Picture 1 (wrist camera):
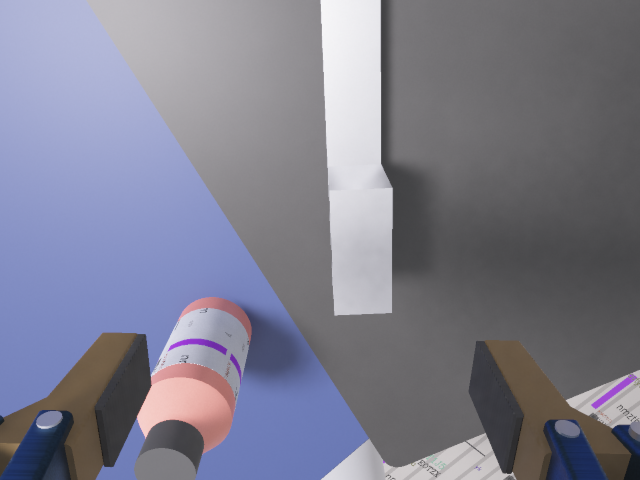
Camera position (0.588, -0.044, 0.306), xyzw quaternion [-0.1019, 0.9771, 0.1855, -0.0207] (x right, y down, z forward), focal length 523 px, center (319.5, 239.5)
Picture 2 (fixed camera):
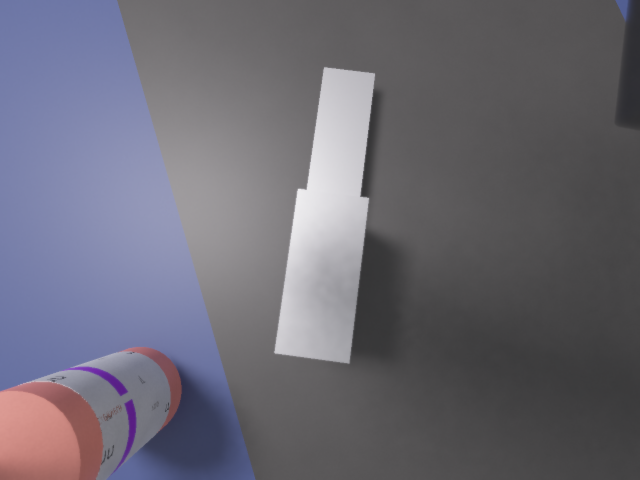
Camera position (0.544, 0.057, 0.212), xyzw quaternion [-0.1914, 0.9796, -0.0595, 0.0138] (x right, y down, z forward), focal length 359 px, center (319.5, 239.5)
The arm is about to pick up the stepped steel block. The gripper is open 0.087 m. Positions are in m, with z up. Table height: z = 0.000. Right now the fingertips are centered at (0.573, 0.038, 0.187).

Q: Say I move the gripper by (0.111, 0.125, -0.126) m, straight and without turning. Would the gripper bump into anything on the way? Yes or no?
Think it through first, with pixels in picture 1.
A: Path of the gripper's tip: (311, 363) to (77, 381)
Height above the table: 0.187 m to 0.060 m
After 0.159 m, a finger hits the bottle at (198, 395).
Answer: Yes

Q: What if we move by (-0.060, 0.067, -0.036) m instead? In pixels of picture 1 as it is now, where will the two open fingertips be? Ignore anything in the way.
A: (317, 475) and (540, 479)

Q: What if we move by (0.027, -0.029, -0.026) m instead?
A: (92, 209) and (390, 216)

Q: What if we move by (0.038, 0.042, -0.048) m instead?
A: (76, 361) and (307, 365)
